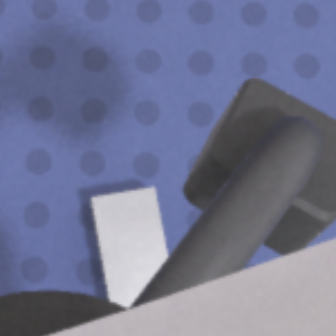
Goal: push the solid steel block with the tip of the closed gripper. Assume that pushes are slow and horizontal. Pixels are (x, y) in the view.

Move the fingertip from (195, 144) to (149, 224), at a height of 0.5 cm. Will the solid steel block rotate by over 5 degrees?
Yes
